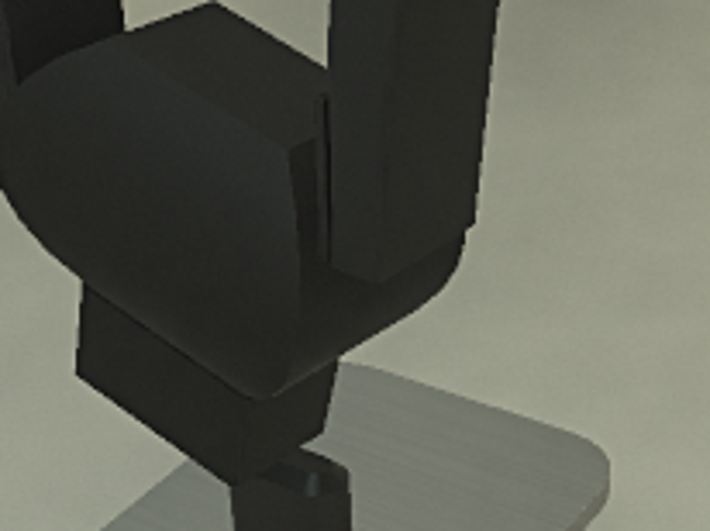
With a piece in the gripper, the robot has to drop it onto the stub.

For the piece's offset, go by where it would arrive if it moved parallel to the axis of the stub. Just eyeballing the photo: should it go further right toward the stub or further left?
It should go further right.
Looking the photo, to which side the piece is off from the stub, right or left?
Left
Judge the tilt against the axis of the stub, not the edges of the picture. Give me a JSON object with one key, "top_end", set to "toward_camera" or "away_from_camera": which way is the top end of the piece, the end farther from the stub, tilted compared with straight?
{"top_end": "toward_camera"}
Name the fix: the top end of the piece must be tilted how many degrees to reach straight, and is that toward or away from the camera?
6.9 degrees away from the camera
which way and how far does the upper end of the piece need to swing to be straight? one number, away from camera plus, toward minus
+6.9°
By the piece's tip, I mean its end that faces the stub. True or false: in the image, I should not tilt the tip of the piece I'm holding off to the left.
True
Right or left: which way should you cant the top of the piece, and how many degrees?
Left, 11.8 degrees
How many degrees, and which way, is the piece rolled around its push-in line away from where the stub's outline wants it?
5.7° clockwise.
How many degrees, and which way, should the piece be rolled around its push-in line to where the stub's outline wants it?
5.7° counterclockwise.
